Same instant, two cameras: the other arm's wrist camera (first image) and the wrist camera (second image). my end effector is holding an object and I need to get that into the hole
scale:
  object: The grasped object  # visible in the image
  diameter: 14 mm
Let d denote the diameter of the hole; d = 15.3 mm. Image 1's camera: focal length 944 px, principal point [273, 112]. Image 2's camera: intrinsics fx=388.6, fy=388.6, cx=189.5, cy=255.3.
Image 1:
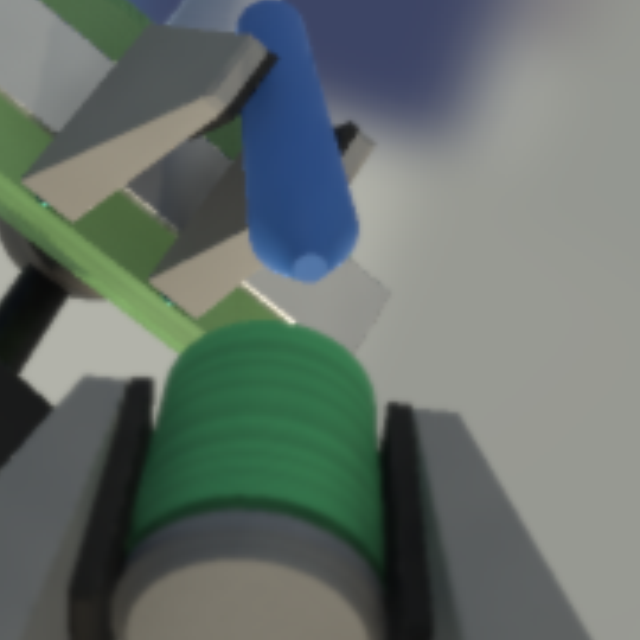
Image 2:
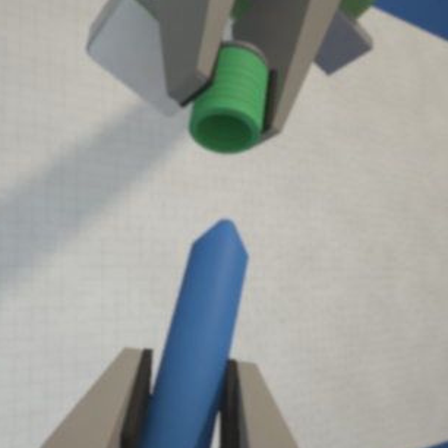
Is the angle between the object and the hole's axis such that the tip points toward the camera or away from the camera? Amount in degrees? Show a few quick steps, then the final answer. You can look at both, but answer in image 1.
Tip at [310, 268]
50 mm back along its center line: [281, 102]
If it were straight, that would be at [318, 97]
The difference has a component of 5.7 px away from the camera
At about 5.49 px/mm, that's 5.7 / 5.49 = 1.0 mm
Its tail end leans asin(1.0 / 50) = 1° that way, so its tip points toward the camera
Answer: Toward, 1°
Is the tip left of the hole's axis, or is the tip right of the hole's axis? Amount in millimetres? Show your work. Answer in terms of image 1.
Tip at [310, 268], hole at [269, 403]
Gap along the axis ≈ 26.1 mm
Pushed straight in, it lands at [303, 427]
Its miss has a component of 35.4 px right
Scale that way ≈ 10.79 px/mm
Offset = 35.4 / 10.79 = 3.3 mm
Answer: Right, 3.3 mm
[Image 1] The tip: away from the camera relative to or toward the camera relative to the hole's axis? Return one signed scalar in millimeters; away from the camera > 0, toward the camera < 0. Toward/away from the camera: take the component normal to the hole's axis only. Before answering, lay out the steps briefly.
Image 1: tip at [310, 268], hole at [269, 403]
Image 2: tip at [226, 222], hole at [223, 133]
Let g be the gap along the axis, d the offset away from image 1's camera, and s the offset to the right in image 1
s ≈ 3.3 mm
In image 1 it looks 15.7 mm out along the axis: 0.67 g - 0.74 d + 0.02 s = 15.7
In image 2 it looks 4.2 mm across the axis (right is positive): 0.62 d + 0.78 s = 4.2
Solving: g = 26.2 mm, d = 2.6 mm
Answer: +2.6
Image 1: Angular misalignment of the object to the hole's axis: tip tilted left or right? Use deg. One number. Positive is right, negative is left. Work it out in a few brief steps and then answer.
Tip at [310, 268]
50 mm back along its center line: [281, 102]
If it were straight, that would be at [318, 97]
The difference has a component of 35.7 px left
At about 6.01 px/mm, that's 35.7 / 6.01 = 5.9 mm
Its tail end leans asin(5.9 / 50) = 7° that way, so its tip points right
Answer: +7
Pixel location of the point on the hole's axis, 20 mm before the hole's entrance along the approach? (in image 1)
[280, 278]
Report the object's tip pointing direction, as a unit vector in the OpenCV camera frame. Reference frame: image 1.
[0.06, 0.40, -0.91]
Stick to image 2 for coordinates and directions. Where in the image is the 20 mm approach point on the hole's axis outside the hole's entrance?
[213, 198]
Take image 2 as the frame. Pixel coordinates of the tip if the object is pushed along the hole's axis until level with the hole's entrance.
[238, 135]
